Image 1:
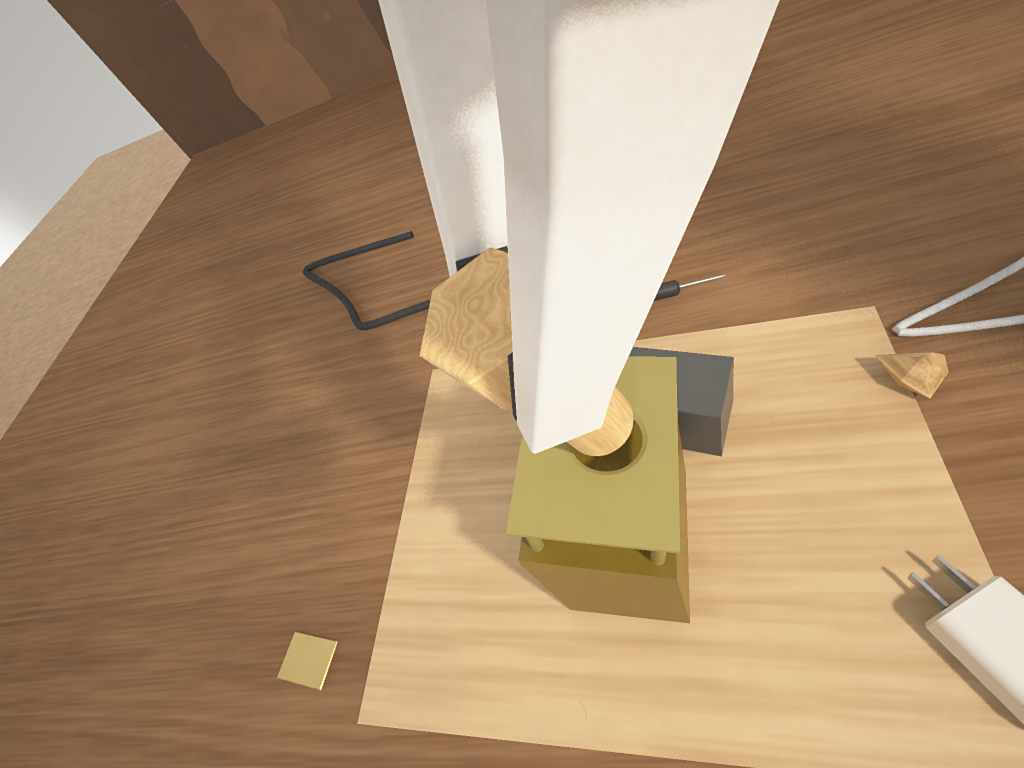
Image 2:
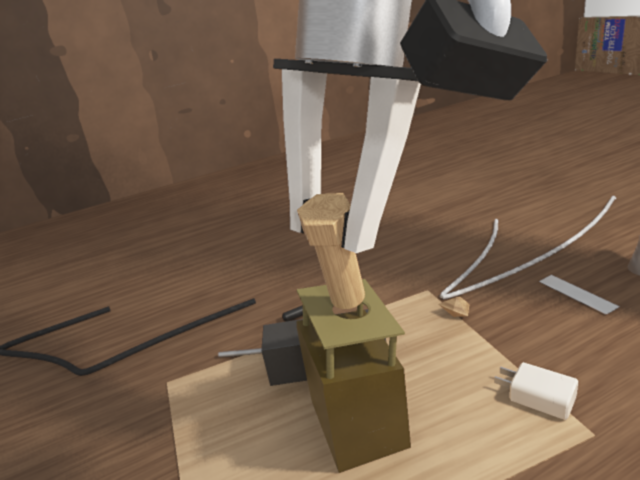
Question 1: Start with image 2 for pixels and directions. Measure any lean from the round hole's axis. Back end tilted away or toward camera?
toward
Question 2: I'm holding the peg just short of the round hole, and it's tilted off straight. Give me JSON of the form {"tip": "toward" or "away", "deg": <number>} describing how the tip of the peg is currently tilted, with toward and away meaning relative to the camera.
{"tip": "away", "deg": 16.1}
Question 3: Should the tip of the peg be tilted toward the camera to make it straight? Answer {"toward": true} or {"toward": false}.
{"toward": true}
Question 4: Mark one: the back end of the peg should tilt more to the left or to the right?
right
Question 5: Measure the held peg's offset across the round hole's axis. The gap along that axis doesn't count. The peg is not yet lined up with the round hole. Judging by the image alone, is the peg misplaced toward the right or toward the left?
Toward the left
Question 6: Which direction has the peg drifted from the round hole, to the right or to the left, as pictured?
It has drifted to the left.
